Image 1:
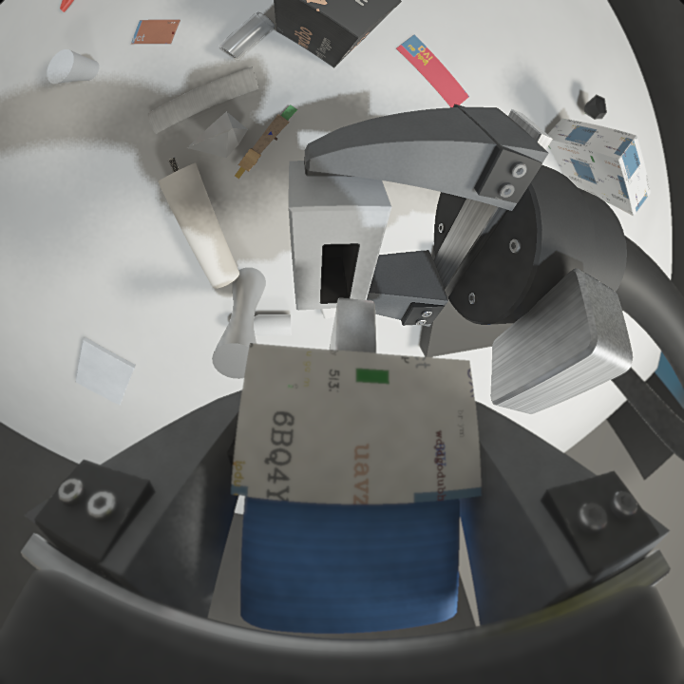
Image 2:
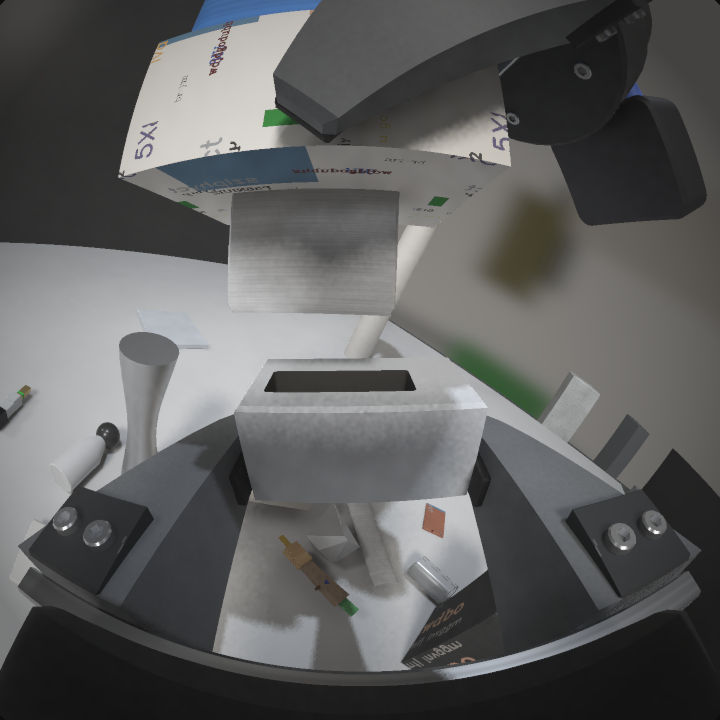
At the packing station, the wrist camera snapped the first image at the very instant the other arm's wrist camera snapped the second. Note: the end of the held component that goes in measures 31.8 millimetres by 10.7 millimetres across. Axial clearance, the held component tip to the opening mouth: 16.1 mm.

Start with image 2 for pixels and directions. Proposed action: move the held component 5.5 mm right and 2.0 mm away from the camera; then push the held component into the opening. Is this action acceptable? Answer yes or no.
No. Swing the held component's back end 3° left and 8° towards the camera, pivoting on its tip. Then make that move, and guide it straight in.
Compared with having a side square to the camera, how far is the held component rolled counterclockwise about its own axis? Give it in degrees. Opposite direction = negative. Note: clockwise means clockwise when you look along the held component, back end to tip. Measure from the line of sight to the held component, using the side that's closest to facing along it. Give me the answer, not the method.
-8
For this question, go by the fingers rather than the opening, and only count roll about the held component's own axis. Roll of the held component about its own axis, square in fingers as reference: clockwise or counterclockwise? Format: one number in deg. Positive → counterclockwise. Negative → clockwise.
-8
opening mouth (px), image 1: x=337, y=277
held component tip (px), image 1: x=349, y=326
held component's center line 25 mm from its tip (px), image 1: x=347, y=401
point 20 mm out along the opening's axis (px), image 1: x=344, y=329
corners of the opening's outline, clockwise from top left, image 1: x=322, y=244, x=360, y=243, x=349, y=302, x=319, y=304
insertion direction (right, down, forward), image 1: [-0.11, -0.90, 0.42]
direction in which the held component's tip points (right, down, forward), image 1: [0.03, -0.88, 0.47]
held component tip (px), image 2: x=311, y=311
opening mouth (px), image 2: x=340, y=380
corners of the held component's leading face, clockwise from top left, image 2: x=230, y=312, x=248, y=309, x=385, y=312, x=390, y=316
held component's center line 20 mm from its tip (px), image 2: x=315, y=212
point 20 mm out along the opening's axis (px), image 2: x=338, y=290
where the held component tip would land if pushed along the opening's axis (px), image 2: x=315, y=385
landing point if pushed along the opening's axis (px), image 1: x=343, y=286
